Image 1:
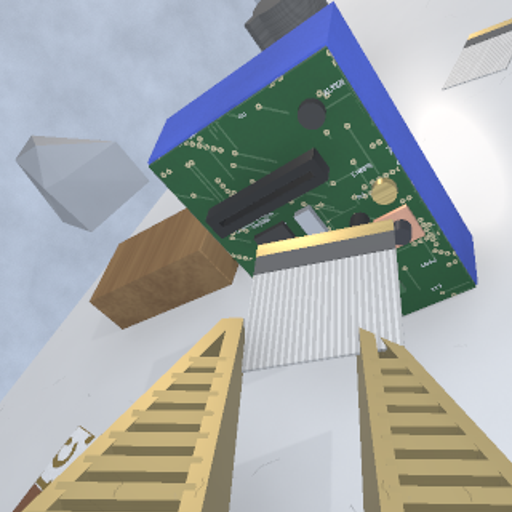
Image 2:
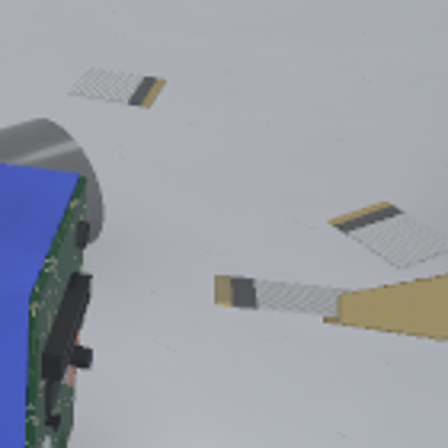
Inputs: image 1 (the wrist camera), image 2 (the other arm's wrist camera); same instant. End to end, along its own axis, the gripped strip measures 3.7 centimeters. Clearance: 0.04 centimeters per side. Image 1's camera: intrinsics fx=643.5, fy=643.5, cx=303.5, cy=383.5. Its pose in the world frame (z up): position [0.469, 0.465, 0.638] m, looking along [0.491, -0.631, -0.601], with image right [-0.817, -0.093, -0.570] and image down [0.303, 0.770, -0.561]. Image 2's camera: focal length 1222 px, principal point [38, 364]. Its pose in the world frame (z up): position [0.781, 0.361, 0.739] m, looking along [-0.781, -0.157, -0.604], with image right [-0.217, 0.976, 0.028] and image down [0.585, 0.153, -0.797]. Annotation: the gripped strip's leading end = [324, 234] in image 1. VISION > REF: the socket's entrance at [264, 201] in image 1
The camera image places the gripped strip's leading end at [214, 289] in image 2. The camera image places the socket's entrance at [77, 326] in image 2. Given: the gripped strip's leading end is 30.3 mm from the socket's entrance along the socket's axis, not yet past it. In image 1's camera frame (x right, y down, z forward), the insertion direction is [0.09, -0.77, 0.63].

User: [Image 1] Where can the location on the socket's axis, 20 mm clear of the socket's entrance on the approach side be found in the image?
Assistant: [253, 250]
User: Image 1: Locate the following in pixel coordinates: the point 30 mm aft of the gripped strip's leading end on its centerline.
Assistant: [321, 331]
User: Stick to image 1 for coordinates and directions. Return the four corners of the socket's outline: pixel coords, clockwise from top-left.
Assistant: [218, 223], [310, 171], [314, 177], [222, 228]
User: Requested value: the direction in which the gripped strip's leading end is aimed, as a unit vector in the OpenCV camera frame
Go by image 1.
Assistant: [0.04, -0.75, 0.66]
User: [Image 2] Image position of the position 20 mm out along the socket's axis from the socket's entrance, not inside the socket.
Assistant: [160, 338]
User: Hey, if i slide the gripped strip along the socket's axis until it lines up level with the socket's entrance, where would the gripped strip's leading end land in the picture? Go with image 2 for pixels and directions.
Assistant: [95, 272]
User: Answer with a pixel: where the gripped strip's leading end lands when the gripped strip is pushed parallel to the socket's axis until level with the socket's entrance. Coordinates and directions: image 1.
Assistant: [333, 156]
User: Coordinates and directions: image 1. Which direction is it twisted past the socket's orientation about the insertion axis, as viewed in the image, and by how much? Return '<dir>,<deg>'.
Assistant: clockwise,20
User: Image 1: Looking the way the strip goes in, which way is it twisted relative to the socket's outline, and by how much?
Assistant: Clockwise, 20°
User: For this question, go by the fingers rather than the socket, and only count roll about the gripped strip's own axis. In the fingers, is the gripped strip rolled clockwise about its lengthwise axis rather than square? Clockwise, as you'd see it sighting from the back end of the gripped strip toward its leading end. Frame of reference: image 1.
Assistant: No
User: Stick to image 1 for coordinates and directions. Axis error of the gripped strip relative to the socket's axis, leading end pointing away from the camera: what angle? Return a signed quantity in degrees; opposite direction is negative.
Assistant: 3
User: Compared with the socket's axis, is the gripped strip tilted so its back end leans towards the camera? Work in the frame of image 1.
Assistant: Yes
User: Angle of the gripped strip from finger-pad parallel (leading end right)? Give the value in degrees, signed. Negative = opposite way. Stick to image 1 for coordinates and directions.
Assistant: 1
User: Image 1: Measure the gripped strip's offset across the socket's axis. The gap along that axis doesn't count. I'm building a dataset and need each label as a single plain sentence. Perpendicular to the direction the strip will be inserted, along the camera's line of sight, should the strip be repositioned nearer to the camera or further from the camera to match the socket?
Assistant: It should be repositioned further from the camera.
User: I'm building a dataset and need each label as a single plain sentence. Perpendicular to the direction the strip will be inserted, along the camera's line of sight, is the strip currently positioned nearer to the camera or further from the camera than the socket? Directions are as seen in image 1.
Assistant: It is positioned nearer to the camera.
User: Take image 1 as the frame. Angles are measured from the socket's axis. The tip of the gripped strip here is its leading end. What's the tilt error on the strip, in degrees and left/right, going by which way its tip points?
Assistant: 3° left
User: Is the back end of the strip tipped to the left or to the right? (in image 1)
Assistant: right
